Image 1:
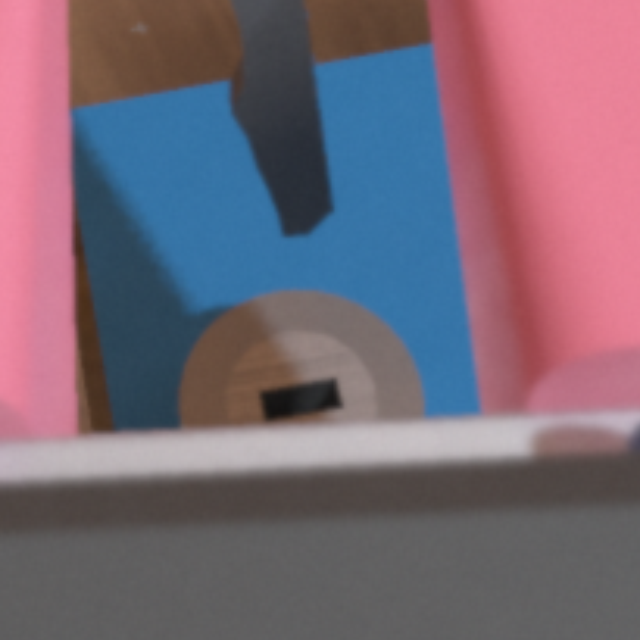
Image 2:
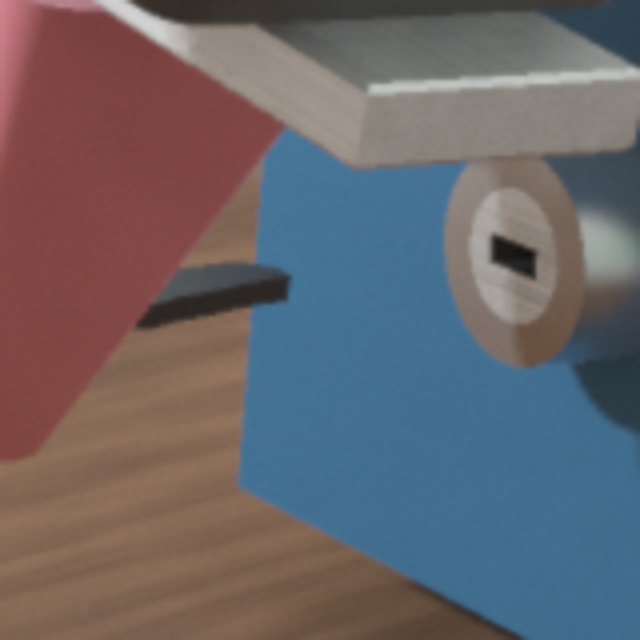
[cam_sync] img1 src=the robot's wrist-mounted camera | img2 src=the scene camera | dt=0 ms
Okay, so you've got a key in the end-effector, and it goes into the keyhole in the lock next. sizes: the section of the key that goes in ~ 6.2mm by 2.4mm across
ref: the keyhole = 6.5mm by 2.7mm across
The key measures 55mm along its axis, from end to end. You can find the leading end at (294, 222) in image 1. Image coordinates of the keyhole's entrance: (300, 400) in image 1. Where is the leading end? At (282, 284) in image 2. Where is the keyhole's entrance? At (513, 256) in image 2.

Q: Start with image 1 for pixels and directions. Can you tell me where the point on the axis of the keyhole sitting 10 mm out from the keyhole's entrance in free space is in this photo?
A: (296, 336)

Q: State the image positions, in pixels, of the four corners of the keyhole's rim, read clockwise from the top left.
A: (258, 392), (336, 377), (344, 408), (264, 423)

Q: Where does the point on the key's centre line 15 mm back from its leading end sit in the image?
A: (275, 107)

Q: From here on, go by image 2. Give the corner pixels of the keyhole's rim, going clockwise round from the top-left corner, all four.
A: (491, 231), (537, 250), (535, 280), (489, 261)

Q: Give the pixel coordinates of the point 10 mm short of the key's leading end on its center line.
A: (192, 295)

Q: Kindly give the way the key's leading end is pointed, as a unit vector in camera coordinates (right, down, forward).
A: [0.83, -0.01, 0.56]

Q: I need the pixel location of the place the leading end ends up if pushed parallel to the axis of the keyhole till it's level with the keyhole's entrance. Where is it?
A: (509, 261)

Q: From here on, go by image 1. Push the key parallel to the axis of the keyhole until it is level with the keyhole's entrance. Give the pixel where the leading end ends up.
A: (304, 391)

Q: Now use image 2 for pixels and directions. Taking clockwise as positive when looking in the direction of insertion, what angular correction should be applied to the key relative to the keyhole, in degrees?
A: -8°

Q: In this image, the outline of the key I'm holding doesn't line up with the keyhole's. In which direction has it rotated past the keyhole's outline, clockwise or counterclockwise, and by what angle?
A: Clockwise, 8°.

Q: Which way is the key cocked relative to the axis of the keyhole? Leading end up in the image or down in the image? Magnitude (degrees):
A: 1° up

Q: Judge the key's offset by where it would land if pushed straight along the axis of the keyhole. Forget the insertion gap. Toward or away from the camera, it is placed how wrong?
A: Too far away from the camera

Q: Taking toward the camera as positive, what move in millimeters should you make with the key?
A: 0.7 mm

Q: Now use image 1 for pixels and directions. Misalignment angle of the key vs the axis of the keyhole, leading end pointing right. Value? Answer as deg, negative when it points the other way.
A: 3
